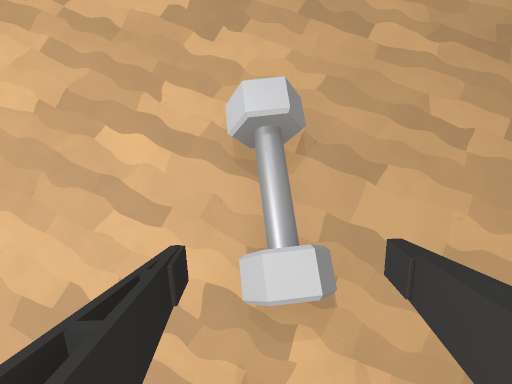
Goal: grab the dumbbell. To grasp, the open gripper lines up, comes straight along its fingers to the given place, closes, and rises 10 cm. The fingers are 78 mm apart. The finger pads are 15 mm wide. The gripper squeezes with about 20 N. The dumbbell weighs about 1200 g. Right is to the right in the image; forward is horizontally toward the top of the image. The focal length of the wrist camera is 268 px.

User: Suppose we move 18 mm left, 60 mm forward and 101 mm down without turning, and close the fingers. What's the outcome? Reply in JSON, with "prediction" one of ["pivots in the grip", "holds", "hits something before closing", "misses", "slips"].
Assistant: {"prediction": "holds"}
